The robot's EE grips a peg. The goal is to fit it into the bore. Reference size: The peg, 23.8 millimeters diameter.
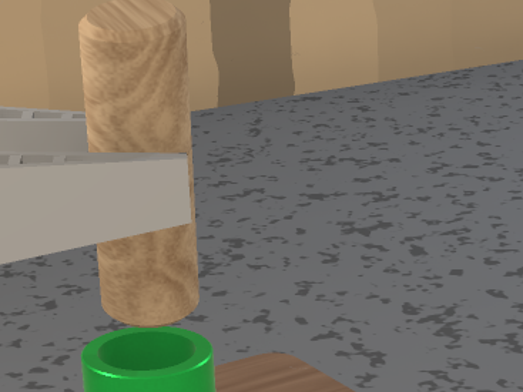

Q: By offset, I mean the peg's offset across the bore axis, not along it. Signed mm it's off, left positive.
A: -1.8 mm
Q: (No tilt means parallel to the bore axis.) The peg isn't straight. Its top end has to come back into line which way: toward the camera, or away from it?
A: away
